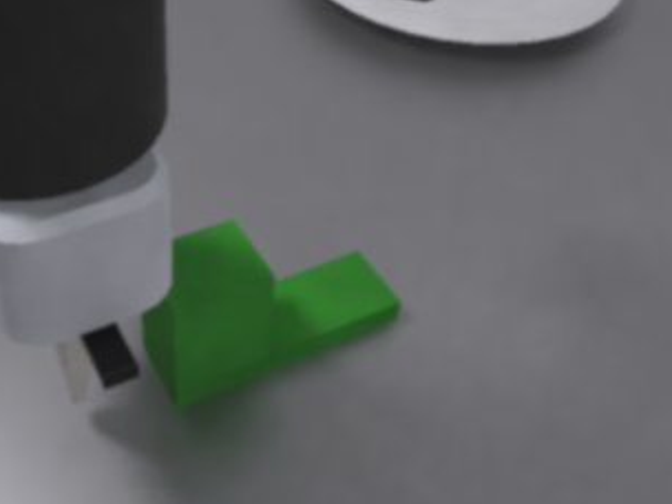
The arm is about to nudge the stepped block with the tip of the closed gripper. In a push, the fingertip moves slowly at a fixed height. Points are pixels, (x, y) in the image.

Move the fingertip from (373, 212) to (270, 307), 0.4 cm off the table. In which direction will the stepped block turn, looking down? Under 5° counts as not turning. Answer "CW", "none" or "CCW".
CW
